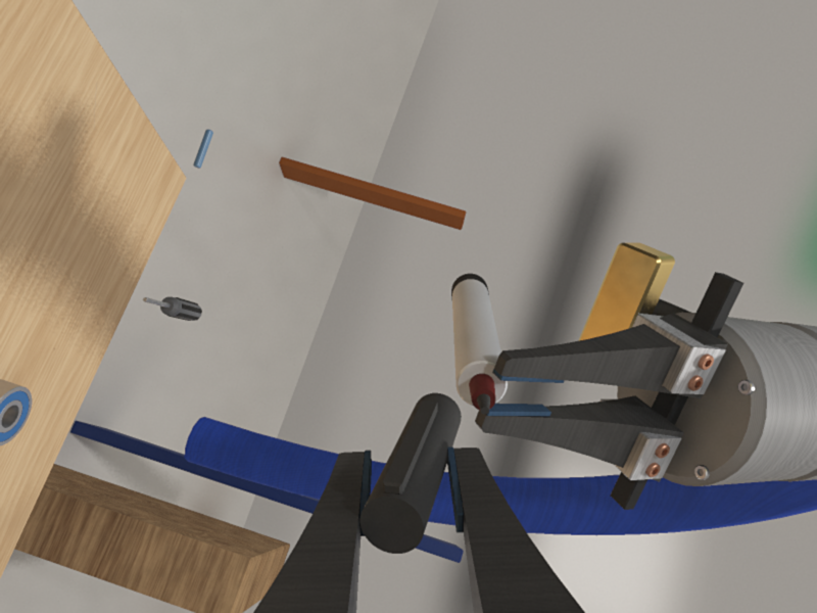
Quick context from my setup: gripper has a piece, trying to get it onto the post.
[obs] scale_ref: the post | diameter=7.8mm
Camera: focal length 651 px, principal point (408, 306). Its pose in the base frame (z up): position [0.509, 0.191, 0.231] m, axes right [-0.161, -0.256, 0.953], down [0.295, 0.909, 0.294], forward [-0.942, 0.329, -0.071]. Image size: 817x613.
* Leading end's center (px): (437, 414)
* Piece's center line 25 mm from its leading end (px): (418, 461)
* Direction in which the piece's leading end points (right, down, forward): [0.22, -0.28, 0.93]
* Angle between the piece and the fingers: 14°
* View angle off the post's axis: 28°
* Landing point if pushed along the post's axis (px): (437, 403)
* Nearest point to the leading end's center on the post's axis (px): (486, 421)
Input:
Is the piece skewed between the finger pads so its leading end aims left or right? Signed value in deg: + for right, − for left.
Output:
14
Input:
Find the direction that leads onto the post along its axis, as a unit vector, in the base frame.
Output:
[-0.99, 0.00, -0.12]
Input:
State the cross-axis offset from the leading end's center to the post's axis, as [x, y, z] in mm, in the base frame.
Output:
[-1.5, -1.6, 13.2]
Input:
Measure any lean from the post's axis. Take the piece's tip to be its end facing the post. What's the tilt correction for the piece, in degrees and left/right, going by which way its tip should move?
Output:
10° left
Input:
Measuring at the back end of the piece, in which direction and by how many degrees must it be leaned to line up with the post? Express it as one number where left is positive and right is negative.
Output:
-10°
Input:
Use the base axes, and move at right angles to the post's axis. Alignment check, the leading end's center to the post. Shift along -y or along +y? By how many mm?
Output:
1.6 mm -y
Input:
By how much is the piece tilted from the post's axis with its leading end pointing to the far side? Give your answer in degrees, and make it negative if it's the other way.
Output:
3
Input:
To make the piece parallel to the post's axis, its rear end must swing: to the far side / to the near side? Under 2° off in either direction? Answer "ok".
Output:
Far side
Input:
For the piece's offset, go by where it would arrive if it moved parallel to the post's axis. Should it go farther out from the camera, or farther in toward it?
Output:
Farther out from the camera, 2.9 mm.
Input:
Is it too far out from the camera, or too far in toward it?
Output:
Too far in toward the camera, 2.9 mm.
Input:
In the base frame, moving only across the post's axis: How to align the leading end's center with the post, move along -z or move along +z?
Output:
+z
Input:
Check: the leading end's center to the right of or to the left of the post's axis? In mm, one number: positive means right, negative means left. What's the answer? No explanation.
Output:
-13.0
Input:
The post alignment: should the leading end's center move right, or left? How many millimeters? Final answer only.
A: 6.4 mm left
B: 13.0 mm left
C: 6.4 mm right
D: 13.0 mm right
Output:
D
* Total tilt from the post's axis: 10°
